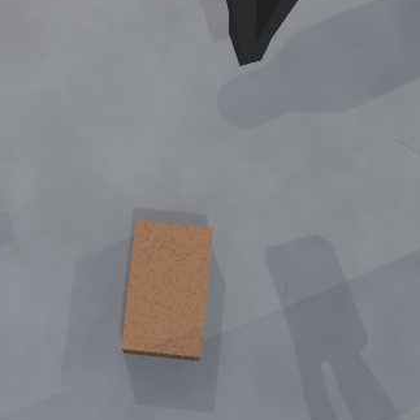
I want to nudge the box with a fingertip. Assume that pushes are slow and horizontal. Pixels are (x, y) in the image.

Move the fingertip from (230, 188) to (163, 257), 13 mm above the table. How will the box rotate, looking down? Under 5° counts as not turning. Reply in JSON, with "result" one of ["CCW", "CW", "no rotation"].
{"result": "CCW"}
